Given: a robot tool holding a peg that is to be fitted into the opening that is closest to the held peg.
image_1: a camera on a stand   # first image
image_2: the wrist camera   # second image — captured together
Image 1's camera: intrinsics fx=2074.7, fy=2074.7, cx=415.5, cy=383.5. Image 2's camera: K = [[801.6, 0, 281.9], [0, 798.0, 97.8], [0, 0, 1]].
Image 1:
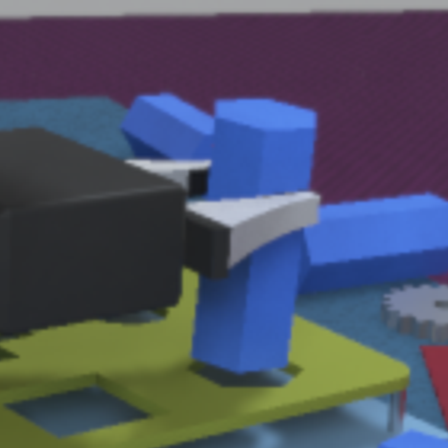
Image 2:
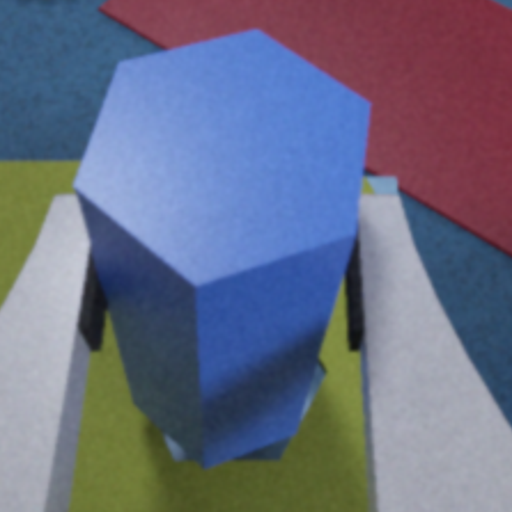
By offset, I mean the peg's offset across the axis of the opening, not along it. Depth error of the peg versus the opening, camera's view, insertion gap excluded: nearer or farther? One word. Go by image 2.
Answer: nearer
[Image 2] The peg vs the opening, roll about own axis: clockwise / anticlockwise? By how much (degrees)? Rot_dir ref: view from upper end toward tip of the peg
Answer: Anticlockwise, 21°
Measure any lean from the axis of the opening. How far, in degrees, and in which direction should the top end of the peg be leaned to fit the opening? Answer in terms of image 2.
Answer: 4° to the left
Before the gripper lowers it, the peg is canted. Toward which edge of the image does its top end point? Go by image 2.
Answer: Right
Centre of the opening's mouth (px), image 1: (245, 368)
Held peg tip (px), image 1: (239, 351)
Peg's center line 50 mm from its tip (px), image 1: (256, 196)
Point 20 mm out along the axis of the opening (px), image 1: (249, 307)
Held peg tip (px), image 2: (223, 371)
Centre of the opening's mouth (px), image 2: (230, 371)
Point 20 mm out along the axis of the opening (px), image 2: (224, 332)
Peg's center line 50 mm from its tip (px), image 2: (227, 248)
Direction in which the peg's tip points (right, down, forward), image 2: [-0.07, 0.60, 0.79]
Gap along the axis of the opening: 5.6 mm
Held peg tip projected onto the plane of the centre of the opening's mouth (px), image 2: (225, 381)
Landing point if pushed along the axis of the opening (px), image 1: (238, 368)
